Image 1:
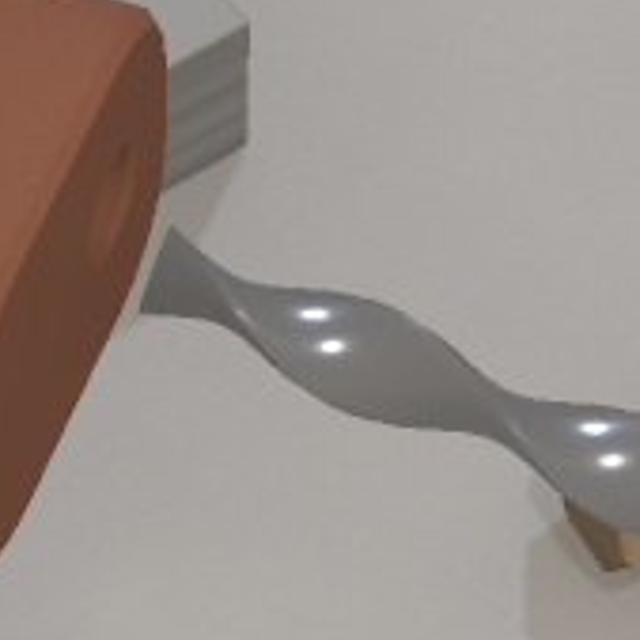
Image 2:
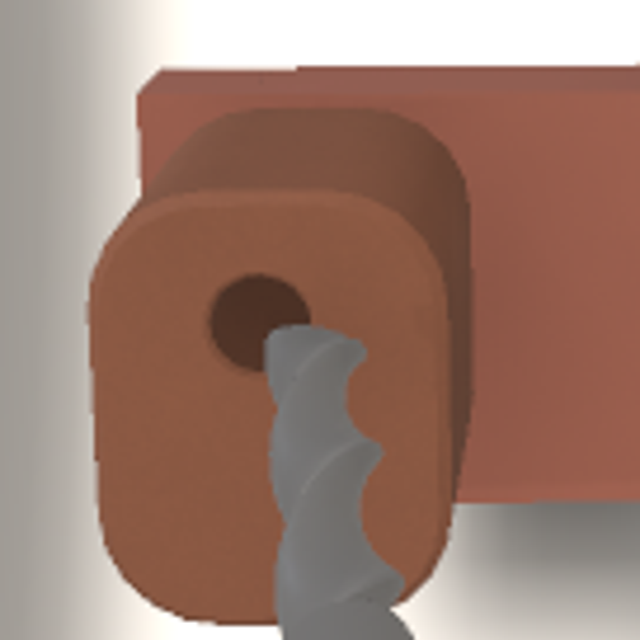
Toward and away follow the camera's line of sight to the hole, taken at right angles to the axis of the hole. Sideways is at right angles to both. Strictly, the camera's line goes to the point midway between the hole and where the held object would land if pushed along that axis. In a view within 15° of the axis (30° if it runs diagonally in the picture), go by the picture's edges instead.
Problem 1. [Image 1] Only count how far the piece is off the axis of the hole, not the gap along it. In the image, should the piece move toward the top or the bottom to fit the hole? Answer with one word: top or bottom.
top
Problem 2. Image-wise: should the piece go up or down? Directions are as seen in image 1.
Up
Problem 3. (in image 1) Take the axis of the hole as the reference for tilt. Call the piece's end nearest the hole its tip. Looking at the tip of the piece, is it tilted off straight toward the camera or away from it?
Toward
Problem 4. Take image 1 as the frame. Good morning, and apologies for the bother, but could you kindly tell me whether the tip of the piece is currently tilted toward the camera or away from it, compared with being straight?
Toward
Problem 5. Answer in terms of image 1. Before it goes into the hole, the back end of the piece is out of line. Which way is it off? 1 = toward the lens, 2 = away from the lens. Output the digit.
2
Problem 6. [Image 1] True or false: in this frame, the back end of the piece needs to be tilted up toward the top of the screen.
True
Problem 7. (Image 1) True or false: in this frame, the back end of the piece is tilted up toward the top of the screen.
False
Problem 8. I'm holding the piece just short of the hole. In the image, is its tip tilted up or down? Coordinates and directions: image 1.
Up
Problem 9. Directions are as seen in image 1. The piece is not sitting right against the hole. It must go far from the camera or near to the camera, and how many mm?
Near to the camera, by 4.2 mm.
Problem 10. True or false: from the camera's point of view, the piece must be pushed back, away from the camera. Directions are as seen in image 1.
False
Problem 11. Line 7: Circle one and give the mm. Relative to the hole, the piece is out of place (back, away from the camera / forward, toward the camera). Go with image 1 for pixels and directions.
Back, away from the camera, 4.2 mm
